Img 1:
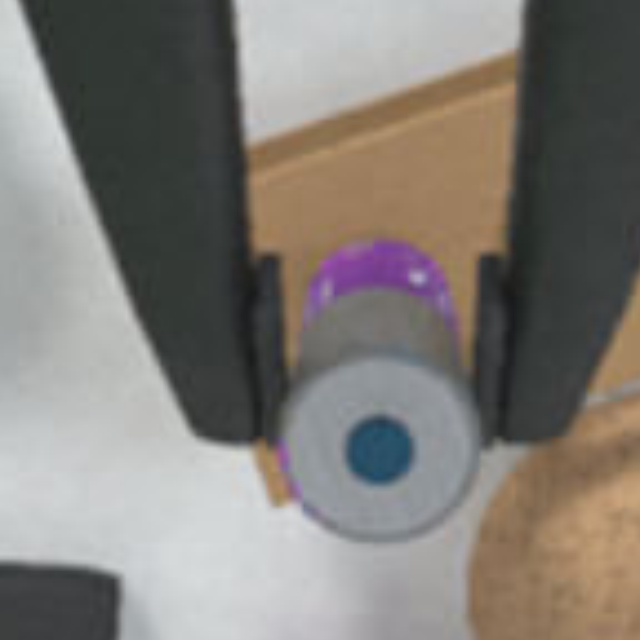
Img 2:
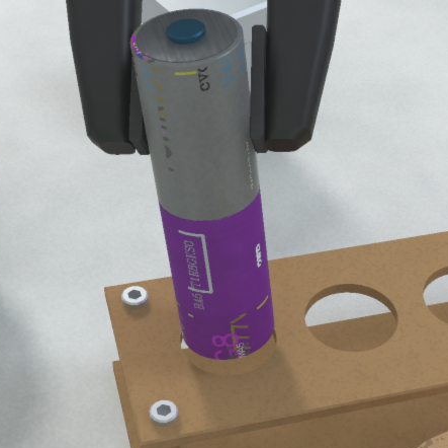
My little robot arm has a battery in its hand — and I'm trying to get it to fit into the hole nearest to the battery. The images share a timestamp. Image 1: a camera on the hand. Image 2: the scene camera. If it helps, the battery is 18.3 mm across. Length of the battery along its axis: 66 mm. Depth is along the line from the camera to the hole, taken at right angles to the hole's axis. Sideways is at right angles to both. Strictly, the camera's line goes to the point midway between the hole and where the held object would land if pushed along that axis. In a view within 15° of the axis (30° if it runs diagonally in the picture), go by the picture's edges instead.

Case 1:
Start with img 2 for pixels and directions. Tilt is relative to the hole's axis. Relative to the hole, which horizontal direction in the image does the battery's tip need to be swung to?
Left
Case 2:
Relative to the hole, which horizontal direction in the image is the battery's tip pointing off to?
Right
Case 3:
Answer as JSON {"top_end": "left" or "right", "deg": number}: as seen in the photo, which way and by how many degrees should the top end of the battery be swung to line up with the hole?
{"top_end": "right", "deg": 6}
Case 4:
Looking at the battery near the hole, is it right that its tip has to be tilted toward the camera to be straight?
No
